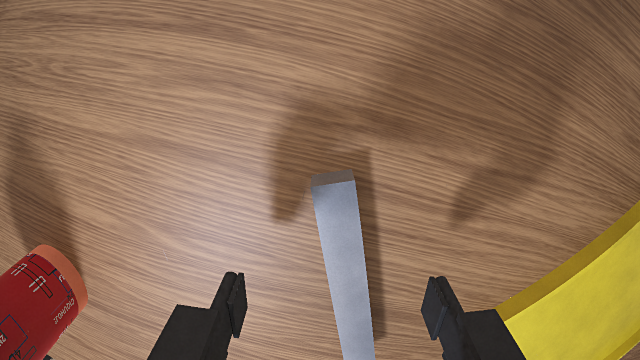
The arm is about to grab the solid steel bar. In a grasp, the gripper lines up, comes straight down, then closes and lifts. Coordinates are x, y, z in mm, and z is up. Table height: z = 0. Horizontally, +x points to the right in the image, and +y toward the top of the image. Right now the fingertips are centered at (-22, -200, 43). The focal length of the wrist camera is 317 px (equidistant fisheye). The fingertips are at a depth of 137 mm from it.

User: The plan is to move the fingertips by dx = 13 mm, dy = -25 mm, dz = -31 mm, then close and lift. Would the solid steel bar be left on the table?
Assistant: No.
